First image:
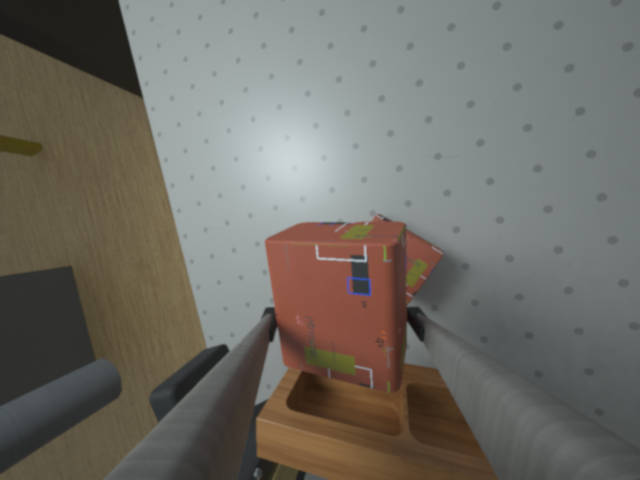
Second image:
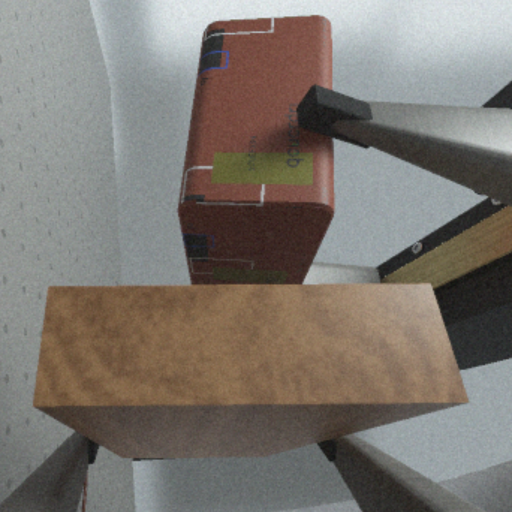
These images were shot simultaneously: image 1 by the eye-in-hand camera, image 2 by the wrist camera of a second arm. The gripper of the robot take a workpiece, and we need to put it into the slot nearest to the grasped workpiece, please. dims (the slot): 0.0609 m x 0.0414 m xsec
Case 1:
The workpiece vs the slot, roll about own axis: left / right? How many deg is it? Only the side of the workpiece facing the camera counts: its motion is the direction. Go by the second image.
Left, 8 degrees

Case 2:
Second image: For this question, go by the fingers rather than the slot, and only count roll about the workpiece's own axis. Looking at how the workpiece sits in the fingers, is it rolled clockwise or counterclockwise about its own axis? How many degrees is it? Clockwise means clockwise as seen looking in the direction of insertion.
Clockwise, 24 degrees

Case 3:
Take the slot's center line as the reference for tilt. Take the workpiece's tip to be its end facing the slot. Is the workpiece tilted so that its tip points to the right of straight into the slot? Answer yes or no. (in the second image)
no

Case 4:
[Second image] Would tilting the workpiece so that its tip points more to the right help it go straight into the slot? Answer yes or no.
yes

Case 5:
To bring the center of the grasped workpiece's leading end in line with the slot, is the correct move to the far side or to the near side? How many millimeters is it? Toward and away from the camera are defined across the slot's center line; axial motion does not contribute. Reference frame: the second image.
Near side, 1.6 mm

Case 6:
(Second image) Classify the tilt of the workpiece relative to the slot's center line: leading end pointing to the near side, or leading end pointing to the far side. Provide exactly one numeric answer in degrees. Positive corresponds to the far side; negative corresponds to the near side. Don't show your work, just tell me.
3
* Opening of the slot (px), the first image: (346, 392)
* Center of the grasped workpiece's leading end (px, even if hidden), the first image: (346, 352)
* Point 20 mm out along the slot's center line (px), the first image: (347, 360)
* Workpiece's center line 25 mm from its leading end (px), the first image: (342, 309)
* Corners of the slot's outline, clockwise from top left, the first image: (306, 361), (401, 379), (404, 439), (281, 408)
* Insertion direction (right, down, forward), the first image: [-0.02, 0.99, 0.15]
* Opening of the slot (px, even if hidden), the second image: (230, 351)
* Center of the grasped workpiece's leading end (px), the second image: (247, 260)
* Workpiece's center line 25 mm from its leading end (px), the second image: (252, 193)
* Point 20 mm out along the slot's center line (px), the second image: (225, 287)
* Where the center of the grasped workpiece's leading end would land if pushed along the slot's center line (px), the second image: (257, 351)
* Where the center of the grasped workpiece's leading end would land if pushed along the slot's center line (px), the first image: (344, 402)
